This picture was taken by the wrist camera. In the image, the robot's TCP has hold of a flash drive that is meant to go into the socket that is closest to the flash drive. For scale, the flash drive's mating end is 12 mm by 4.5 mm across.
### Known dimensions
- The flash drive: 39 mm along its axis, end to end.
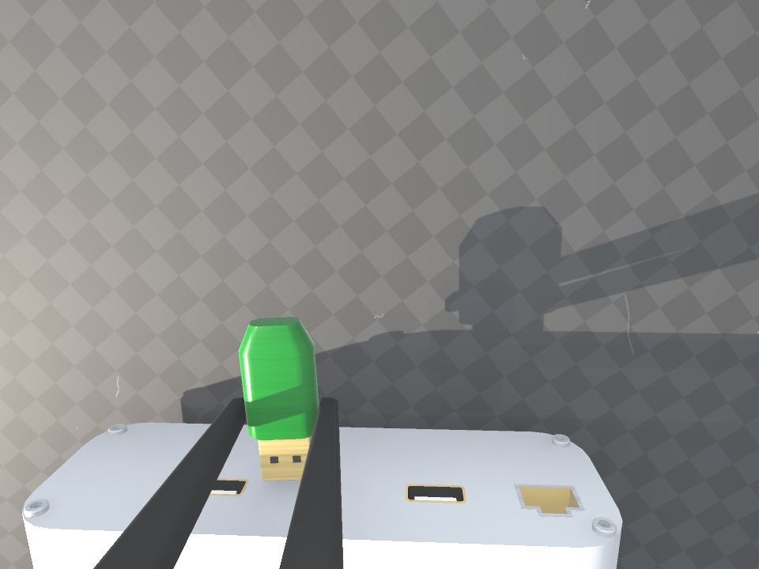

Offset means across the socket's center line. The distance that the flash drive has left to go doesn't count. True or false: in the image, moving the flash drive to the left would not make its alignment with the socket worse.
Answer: True
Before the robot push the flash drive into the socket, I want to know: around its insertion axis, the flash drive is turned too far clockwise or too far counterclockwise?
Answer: Too far counterclockwise
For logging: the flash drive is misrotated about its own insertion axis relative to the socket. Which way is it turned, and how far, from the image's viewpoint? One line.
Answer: counterclockwise 3 degrees
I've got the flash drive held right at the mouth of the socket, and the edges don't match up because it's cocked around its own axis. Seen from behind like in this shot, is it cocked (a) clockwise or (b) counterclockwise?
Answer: b
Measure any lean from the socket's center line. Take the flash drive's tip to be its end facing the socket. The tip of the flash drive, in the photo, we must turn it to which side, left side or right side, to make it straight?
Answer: left
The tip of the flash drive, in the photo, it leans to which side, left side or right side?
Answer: right
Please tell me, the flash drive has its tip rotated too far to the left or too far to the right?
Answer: Too far to the right.
